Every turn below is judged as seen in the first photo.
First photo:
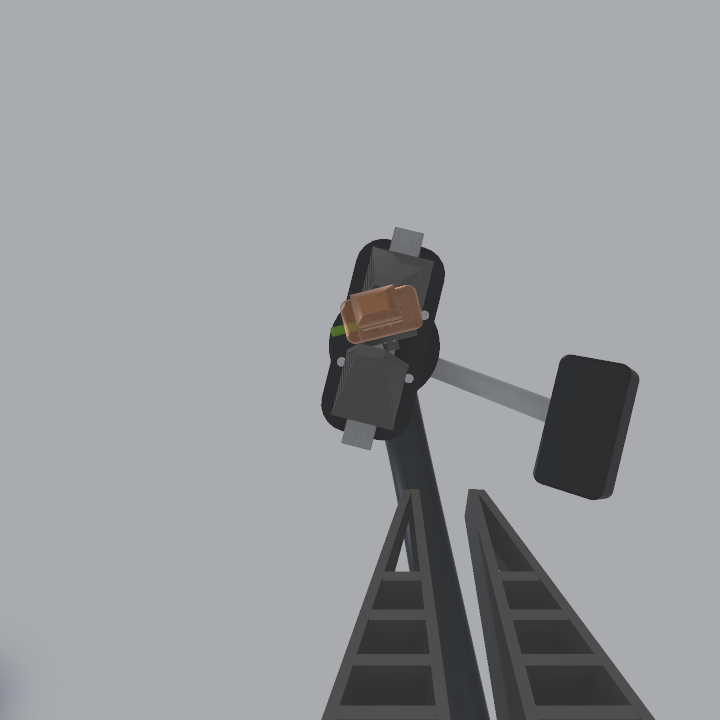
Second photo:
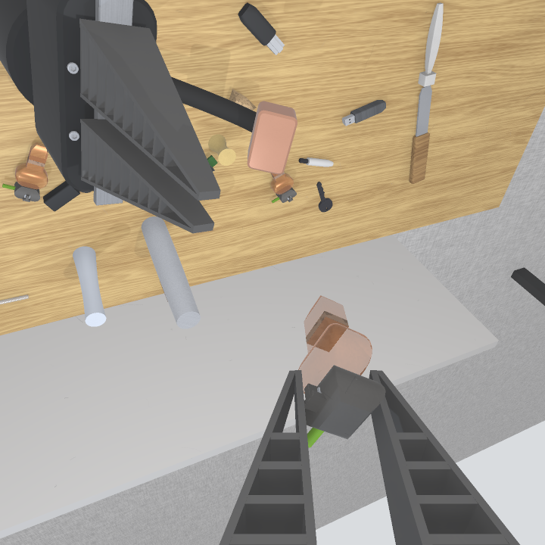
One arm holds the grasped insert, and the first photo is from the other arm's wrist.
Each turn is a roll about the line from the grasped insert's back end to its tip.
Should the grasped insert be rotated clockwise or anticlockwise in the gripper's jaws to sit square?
Clockwise
